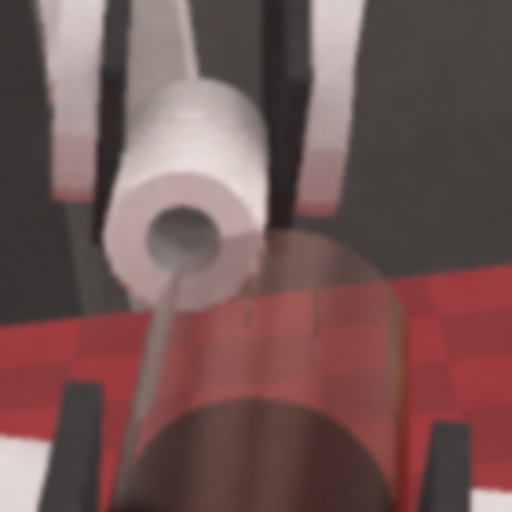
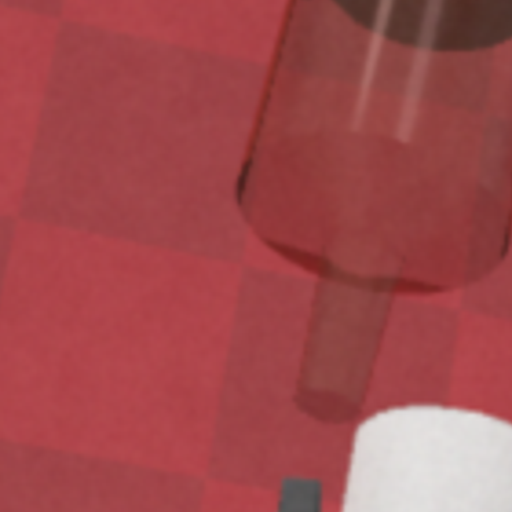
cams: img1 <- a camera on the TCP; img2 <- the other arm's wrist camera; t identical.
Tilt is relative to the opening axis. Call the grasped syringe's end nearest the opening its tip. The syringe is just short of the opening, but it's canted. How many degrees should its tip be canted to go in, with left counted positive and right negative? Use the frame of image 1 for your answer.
+2°
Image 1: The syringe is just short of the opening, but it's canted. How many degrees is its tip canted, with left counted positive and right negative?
-2°
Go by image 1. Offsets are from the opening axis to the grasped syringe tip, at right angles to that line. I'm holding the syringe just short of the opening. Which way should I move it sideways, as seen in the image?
Left.
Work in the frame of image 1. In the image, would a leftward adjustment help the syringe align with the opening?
Yes
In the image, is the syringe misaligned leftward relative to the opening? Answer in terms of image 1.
No
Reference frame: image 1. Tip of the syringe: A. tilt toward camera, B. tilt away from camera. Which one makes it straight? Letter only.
B
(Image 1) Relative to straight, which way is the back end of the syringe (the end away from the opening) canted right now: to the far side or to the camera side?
Far side
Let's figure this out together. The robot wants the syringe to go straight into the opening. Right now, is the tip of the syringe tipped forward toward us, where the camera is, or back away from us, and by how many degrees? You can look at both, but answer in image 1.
Forward toward us, 6 degrees.
